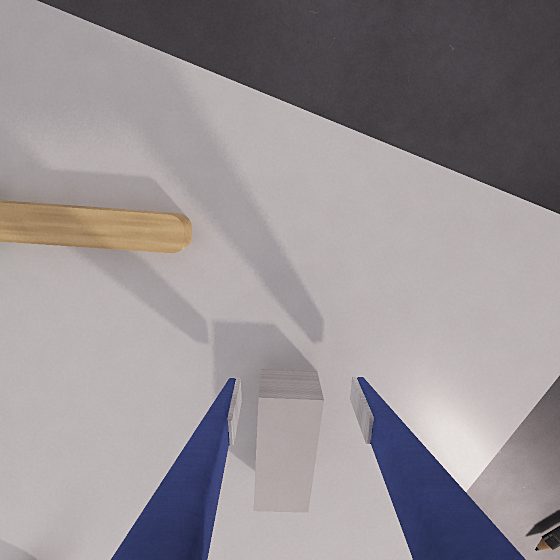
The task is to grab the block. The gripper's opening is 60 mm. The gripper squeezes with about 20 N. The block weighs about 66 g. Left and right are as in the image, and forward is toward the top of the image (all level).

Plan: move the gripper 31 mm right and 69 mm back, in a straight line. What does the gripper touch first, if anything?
The block

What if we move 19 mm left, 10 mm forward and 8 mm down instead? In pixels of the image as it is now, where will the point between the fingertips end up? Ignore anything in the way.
[261, 363]

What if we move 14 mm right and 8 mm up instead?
[323, 398]

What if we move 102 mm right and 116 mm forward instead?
[547, 156]

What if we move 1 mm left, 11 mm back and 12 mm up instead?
[294, 421]

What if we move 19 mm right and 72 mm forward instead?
[339, 259]
